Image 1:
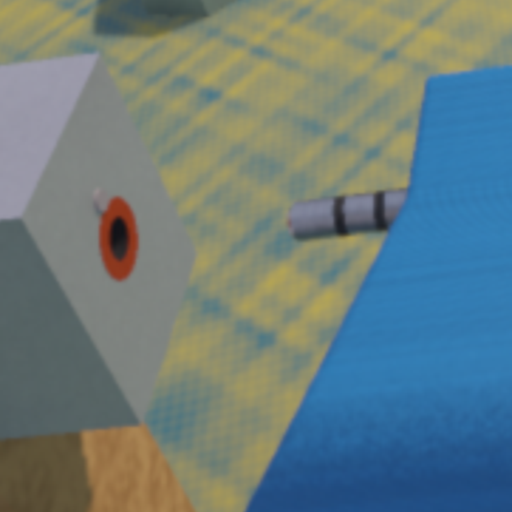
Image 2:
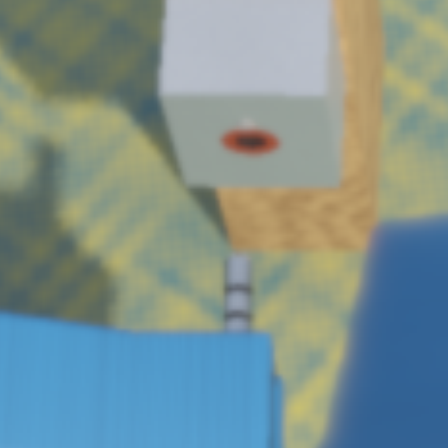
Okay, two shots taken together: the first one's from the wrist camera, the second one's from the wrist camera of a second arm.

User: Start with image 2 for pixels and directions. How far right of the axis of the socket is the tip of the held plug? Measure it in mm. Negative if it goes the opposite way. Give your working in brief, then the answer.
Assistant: Tip at (239, 258), socket at (250, 141)
Gap along the axis ≈ 16.1 mm
Pushed straight in, it lands at (246, 141)
Its miss has a component of 3.9 px left
Scale that way ≈ 8.07 px/mm
Offset = 3.9 / 8.07 = 0.5 mm
=> -0.5
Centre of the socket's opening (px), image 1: (118, 238)
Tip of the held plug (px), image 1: (291, 222)
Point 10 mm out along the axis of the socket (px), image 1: (225, 226)
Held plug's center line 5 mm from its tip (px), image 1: (347, 215)
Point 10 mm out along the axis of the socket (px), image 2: (246, 213)
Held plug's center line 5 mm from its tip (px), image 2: (238, 295)
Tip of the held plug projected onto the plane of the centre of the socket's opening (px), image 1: (117, 242)
